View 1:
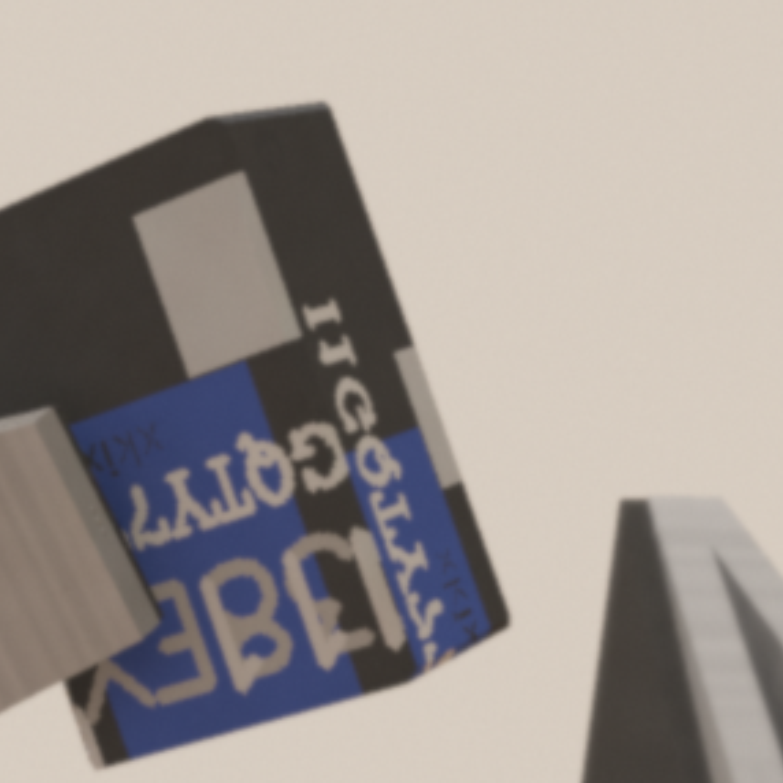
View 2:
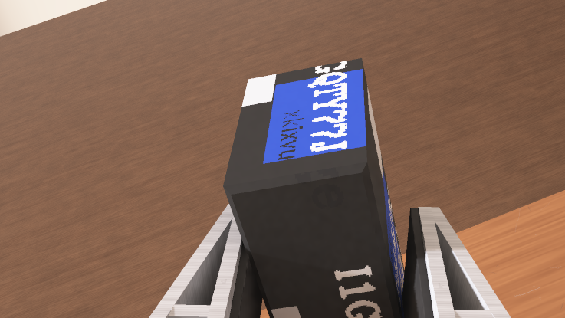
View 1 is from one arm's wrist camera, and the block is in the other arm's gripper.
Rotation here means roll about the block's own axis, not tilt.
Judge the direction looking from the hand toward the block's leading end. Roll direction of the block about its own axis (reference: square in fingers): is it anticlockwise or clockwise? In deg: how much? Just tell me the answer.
anticlockwise, 12 deg

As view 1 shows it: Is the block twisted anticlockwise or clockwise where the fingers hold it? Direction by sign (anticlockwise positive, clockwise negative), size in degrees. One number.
-12

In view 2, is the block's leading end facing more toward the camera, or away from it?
away
